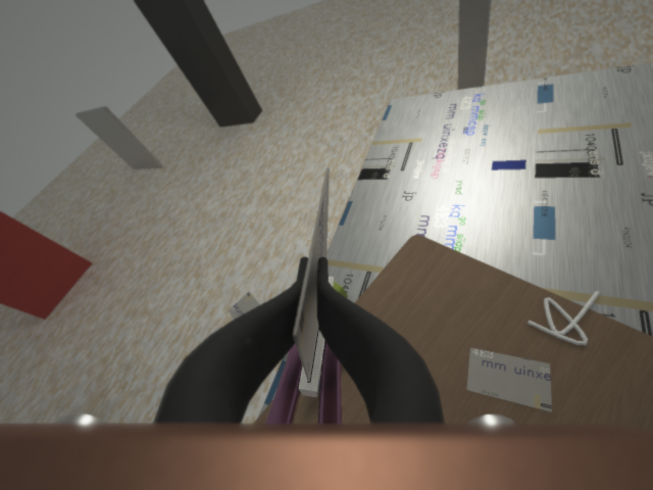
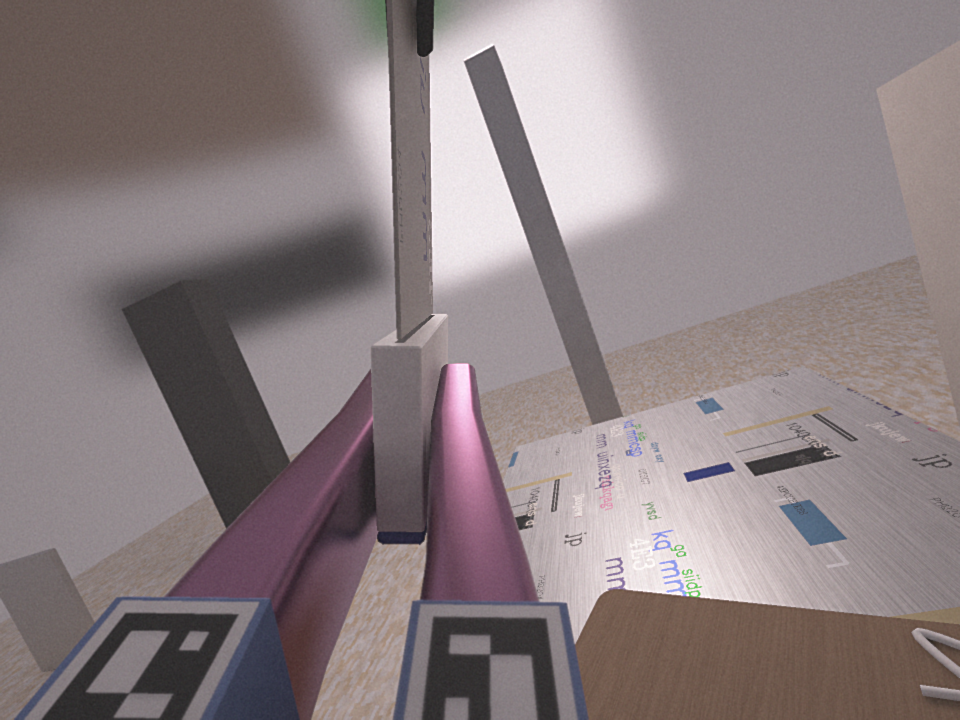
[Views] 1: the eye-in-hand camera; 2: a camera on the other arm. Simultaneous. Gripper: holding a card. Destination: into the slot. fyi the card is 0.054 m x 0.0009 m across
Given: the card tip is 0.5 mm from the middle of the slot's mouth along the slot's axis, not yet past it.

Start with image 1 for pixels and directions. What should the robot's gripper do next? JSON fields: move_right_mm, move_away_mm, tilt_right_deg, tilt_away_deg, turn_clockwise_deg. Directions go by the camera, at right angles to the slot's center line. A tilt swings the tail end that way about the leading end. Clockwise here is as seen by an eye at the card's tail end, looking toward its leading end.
{"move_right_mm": 0.1, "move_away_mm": 0.0, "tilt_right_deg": 0, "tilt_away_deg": 0, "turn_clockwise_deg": 0}

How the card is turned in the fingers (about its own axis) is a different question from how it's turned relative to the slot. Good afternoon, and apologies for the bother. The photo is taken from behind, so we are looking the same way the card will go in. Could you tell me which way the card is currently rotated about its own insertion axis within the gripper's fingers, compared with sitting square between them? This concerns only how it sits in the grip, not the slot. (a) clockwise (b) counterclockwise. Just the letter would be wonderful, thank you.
a
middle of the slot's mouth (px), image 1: (317, 327)
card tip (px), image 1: (317, 327)
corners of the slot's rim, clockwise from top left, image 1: (323, 282), (326, 282), (310, 381), (307, 381)
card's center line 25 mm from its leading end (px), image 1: (317, 311)
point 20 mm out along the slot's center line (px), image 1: (317, 315)
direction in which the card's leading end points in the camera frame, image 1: [-0.02, 0.49, 0.87]
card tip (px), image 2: (419, 323)
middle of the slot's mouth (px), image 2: (419, 325)
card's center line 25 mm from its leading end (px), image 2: (417, 214)
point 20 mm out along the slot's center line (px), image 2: (418, 239)
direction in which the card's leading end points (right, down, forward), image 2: [0.00, 0.98, 0.19]
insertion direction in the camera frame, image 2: [-0.01, 0.98, 0.19]
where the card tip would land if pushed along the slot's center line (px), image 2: (419, 325)
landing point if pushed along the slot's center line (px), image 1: (317, 327)

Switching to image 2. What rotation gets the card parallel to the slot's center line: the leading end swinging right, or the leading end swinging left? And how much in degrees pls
left, 0.3°
